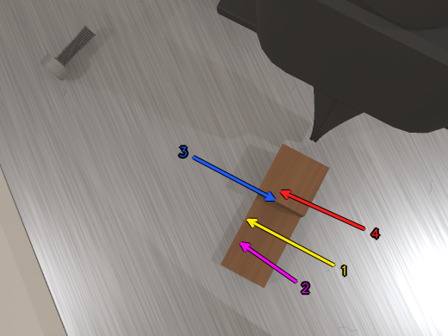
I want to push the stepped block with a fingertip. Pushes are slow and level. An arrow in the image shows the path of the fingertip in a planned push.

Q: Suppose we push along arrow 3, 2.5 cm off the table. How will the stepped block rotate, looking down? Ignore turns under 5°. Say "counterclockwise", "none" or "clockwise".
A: none
